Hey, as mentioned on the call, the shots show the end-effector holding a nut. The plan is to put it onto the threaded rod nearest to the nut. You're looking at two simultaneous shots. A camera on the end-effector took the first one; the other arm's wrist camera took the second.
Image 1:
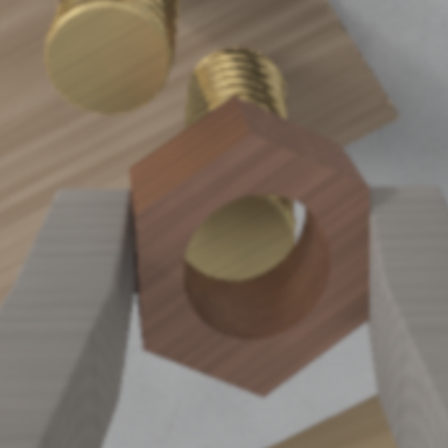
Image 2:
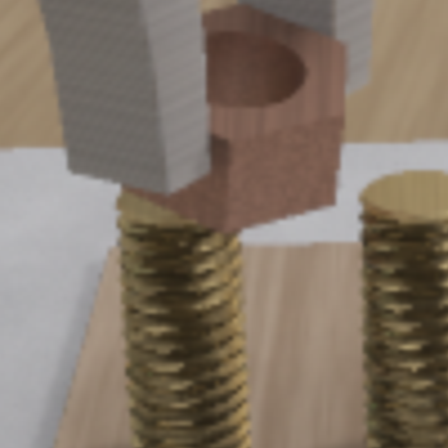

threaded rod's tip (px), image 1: (235, 241)
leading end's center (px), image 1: (238, 214)
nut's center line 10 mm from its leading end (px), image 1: (252, 251)
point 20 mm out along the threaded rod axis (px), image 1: (235, 361)
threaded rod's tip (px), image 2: (177, 195)
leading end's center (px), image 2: (230, 162)
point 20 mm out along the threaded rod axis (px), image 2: (168, 42)
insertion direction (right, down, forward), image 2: [0.05, 0.93, 0.36]
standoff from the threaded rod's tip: 6 mm
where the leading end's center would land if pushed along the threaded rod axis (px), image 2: (232, 209)
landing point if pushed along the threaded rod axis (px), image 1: (238, 183)
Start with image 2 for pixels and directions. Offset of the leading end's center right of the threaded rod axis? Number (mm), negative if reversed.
7
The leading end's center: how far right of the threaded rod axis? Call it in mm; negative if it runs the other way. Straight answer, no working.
7
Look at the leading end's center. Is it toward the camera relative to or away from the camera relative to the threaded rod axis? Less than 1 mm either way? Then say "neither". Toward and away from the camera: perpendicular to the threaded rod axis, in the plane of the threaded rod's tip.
toward
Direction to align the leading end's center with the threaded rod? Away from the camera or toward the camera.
away
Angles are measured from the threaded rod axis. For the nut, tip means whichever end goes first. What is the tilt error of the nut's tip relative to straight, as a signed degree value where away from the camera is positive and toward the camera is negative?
+15°
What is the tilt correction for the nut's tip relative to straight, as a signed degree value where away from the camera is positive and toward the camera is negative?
-15°
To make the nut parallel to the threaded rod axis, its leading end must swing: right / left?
right
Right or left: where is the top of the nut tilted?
right
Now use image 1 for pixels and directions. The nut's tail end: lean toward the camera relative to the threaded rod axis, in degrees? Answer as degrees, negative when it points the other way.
13
